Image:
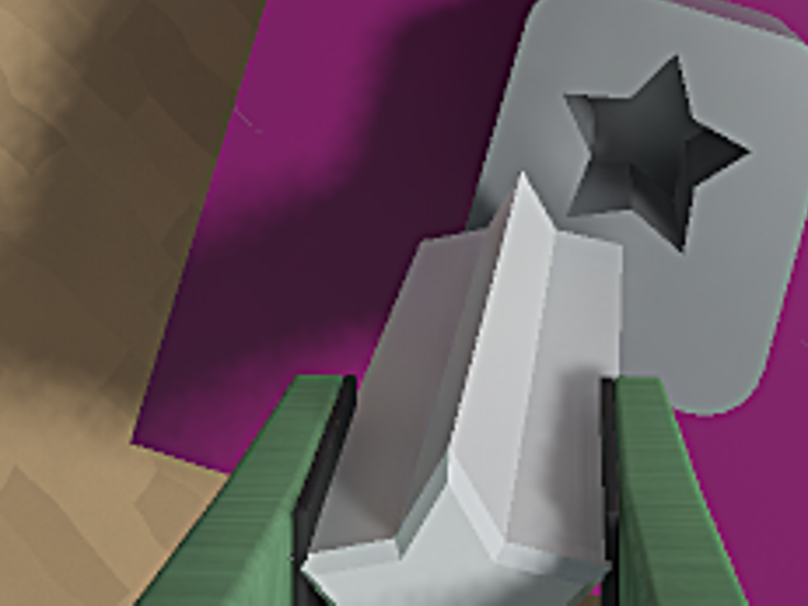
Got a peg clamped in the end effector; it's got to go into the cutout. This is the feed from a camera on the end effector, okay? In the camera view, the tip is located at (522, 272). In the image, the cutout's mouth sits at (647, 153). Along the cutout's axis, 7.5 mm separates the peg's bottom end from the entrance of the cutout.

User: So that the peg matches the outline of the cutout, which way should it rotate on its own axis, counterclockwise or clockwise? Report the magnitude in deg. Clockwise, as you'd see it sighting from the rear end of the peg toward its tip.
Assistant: 16 degrees clockwise

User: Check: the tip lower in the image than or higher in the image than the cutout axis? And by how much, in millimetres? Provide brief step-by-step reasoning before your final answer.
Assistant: Tip at (522, 272), cutout at (647, 153)
Gap along the axis ≈ 7.5 mm
Pushed straight in, it lands at (526, 256)
Its miss has a component of 103.7 px down in the image
Scale that way ≈ 7.24 px/mm
Offset = 103.7 / 7.24 = 14.3 mm
So: 14.3 mm lower

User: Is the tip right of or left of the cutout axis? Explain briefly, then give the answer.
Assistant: Tip at (522, 272), cutout at (647, 153)
Gap along the axis ≈ 7.5 mm
Pushed straight in, it lands at (526, 256)
Its miss has a component of 121.8 px left
Scale that way ≈ 7.06 px/mm
Offset = 121.8 / 7.06 = 17.3 mm
So: Left

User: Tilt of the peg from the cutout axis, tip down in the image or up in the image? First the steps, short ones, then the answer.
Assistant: Tip at (522, 272)
50 mm back along its center line: (478, 477)
If it were straight, that would be at (486, 420)
The difference has a component of 58.0 px down in the image
At about 10.52 px/mm, that's 58.0 / 10.52 = 5.5 mm
Its rear end leans asin(5.5 / 50) = 6° that way, so its tip points up in the image
So: Up
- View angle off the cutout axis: 11 degrees
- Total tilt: 6 degrees
